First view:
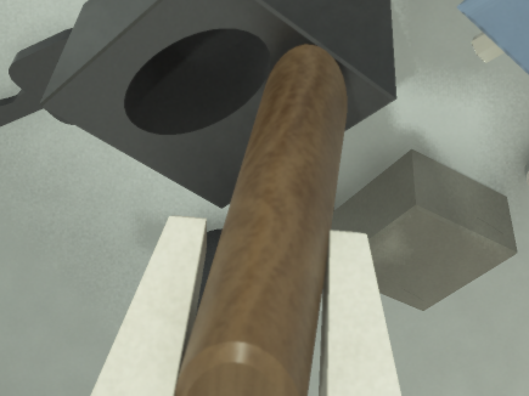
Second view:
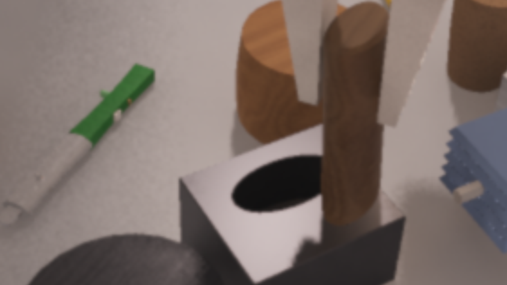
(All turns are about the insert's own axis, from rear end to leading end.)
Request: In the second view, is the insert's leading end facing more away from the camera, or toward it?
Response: away
